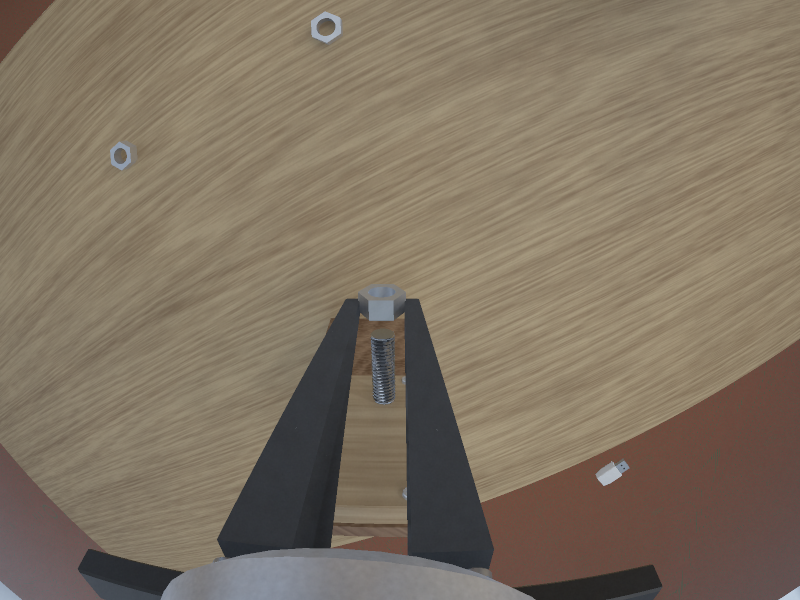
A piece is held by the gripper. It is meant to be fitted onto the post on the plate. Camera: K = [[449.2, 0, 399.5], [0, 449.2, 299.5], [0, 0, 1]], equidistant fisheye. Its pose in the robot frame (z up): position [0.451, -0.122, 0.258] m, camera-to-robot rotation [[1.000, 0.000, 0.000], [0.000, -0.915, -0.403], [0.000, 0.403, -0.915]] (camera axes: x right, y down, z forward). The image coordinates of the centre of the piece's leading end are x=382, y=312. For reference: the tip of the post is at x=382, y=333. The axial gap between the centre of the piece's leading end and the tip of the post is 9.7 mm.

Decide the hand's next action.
It's lined up and straight, so slide it straight on.
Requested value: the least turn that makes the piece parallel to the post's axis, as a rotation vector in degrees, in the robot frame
[0, 0, 0]
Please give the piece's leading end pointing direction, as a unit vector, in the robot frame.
[0.00, -1.00, 0.00]
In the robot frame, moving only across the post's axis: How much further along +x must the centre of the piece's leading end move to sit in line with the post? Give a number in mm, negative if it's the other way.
0
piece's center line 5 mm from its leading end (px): x=381, y=300
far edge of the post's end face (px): x=382, y=328
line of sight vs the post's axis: 61.9°
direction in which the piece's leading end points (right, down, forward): [0.00, 0.92, 0.40]
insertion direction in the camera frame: [0.00, 0.92, 0.40]
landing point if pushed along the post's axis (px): x=382, y=334
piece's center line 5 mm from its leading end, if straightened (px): x=381, y=300
